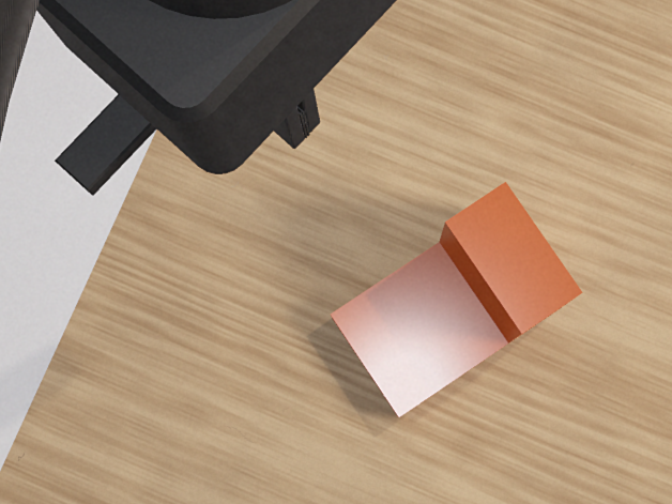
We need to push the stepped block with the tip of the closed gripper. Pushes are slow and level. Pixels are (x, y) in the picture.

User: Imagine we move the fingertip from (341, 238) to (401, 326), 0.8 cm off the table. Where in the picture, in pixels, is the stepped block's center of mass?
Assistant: (475, 290)

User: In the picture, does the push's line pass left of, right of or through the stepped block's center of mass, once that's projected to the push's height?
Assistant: Left of it

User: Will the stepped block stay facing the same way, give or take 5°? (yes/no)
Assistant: no
